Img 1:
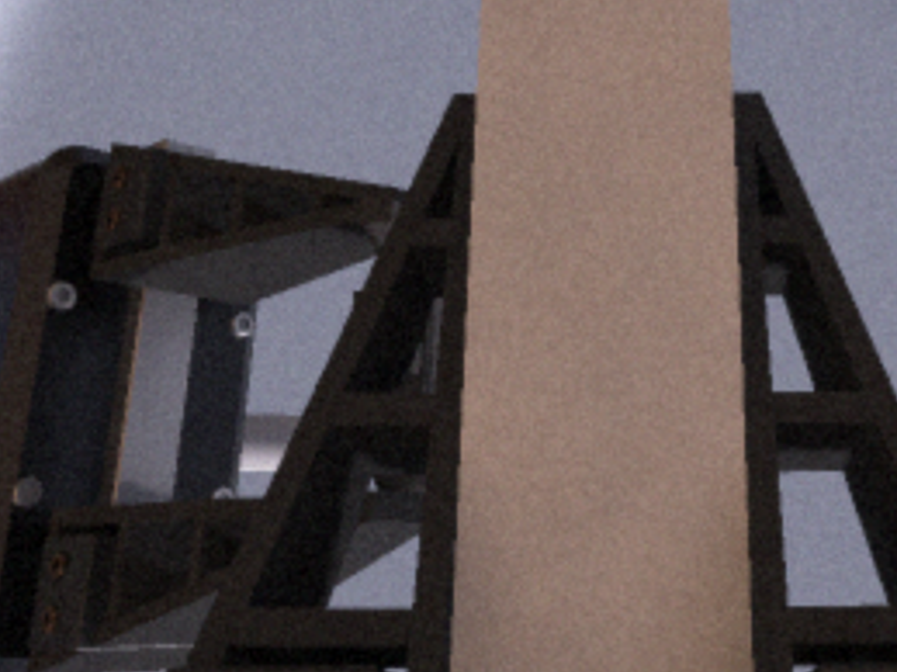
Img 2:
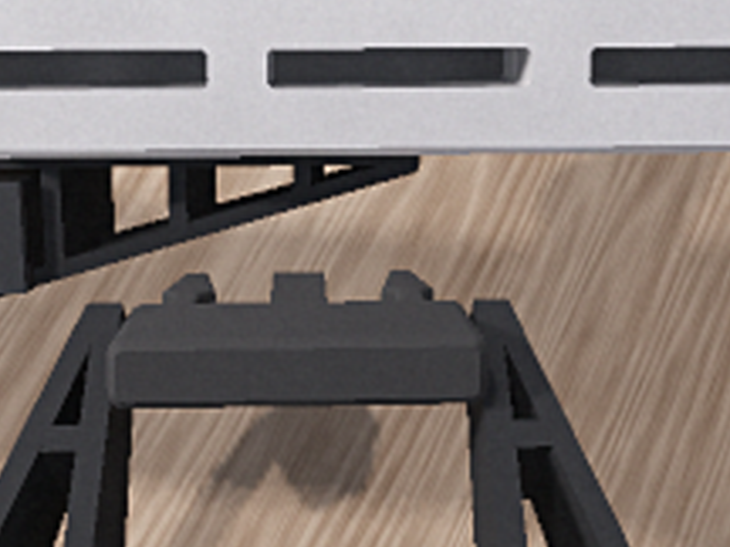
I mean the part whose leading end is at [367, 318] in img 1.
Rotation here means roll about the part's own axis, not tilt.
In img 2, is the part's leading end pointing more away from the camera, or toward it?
Away

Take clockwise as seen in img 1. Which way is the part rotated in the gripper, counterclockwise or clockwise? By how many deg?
0°

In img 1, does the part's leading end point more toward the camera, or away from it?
Toward

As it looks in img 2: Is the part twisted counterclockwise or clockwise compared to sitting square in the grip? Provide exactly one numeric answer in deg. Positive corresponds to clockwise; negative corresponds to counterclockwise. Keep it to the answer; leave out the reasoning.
0
